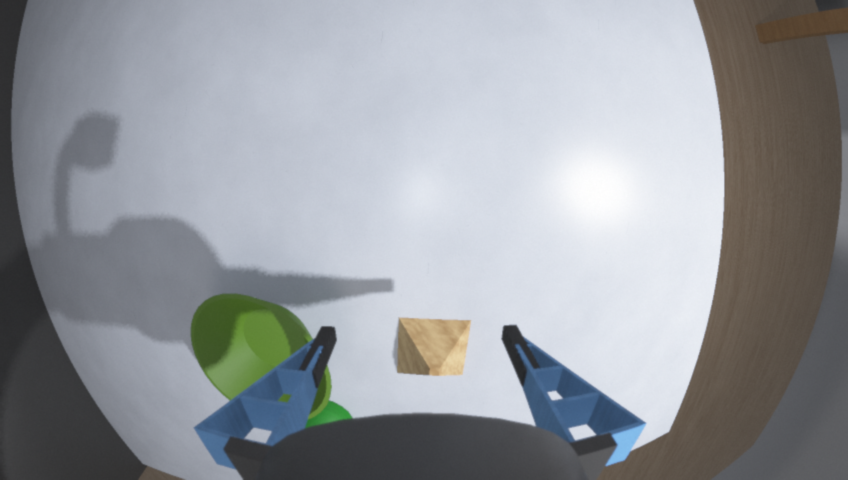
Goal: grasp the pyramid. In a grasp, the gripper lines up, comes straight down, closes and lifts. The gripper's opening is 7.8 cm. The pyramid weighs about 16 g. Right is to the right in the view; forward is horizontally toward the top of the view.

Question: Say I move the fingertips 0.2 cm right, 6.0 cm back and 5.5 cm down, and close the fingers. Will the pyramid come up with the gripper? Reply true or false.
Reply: false

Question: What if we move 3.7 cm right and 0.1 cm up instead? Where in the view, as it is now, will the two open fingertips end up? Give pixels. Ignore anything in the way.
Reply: [415, 336] and [572, 327]

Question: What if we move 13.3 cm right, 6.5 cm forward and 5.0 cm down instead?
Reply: [573, 187] and [661, 194]

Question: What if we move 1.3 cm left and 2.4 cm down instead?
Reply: [324, 309] and [468, 310]

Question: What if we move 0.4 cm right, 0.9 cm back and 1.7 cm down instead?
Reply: [353, 330] and [499, 329]
